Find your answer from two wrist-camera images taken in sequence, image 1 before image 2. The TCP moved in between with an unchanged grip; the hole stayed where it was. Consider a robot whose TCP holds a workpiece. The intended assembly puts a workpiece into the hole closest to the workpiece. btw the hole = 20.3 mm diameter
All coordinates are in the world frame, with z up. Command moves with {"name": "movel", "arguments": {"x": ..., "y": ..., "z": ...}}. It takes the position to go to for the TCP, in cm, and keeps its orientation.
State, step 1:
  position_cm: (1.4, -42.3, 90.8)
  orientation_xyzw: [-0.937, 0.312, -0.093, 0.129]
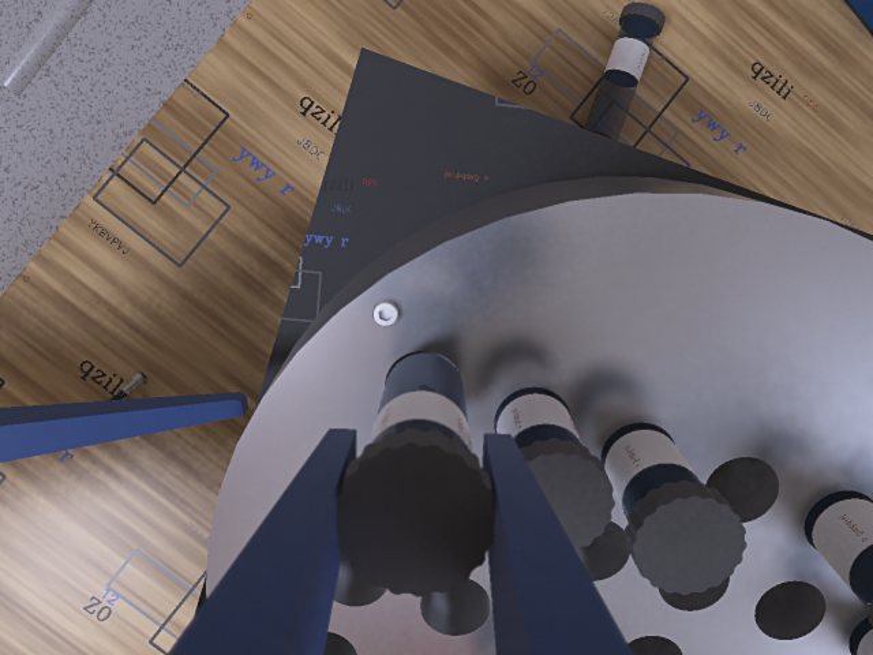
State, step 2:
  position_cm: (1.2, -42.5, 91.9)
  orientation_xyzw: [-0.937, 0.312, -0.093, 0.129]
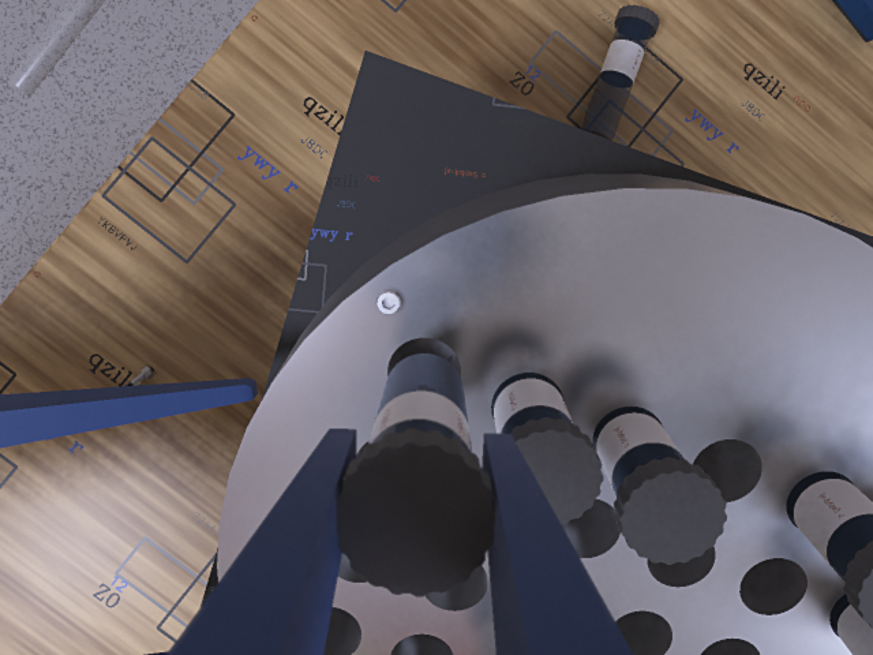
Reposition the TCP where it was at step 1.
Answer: {"name": "movel", "arguments": {"x": 1.4, "y": -42.3, "z": 90.8}}
